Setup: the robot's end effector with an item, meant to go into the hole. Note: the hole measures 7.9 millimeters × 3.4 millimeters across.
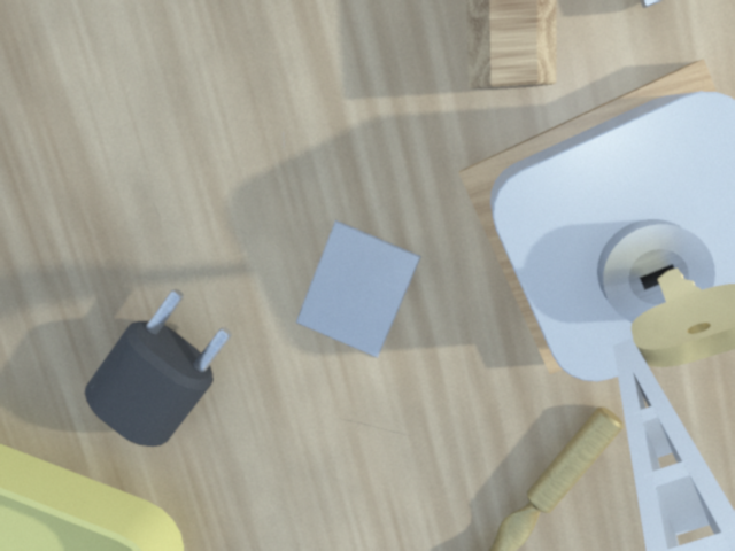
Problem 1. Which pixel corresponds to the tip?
(674, 274)
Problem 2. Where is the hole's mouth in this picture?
(658, 277)
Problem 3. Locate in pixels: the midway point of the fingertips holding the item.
(695, 323)
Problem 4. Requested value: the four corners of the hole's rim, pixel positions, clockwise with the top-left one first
(639, 277), (672, 263), (678, 276), (644, 290)
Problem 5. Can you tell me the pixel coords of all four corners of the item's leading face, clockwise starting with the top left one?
(667, 271), (677, 267), (681, 278), (671, 281)
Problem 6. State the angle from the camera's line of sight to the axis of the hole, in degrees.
19°
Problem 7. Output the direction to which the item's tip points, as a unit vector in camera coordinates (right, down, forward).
[0.27, -0.29, 0.92]
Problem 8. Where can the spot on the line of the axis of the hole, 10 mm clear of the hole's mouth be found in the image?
(670, 287)
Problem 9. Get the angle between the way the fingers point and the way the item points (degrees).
20°
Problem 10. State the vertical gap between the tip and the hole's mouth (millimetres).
3.0 mm
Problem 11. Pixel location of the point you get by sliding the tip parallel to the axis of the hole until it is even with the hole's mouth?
(671, 272)
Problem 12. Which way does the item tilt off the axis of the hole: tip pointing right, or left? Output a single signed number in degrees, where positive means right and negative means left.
+7
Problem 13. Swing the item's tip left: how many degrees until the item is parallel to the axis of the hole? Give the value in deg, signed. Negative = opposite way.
+7
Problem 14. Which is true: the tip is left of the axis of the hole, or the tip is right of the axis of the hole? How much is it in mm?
right, 2.6 mm
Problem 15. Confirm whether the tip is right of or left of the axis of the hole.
right
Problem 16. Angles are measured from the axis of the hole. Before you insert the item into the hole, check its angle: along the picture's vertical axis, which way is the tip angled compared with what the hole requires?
Up
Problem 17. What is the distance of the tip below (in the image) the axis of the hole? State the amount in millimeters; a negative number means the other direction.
-1.3
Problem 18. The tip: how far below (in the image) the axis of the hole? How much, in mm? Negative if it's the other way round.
-1.3
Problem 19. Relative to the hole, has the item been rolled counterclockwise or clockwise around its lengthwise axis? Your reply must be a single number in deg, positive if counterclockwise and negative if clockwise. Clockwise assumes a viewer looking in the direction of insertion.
0
